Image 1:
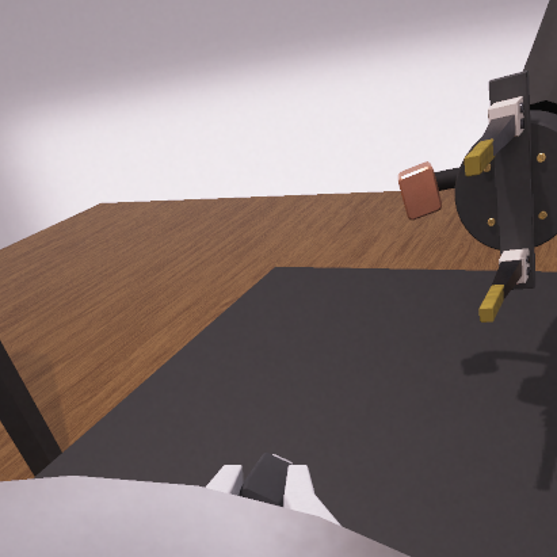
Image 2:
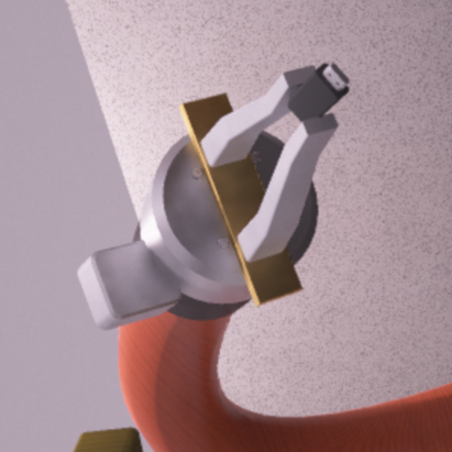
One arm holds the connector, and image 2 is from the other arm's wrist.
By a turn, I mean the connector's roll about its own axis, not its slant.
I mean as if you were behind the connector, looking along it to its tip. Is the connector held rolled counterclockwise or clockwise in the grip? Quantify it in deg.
Clockwise, 24.2°

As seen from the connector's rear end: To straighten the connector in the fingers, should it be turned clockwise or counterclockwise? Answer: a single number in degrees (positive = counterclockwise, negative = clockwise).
+24.2

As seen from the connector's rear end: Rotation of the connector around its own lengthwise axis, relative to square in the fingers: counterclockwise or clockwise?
Clockwise

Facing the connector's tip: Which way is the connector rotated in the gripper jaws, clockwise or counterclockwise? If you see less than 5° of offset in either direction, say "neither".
Counterclockwise
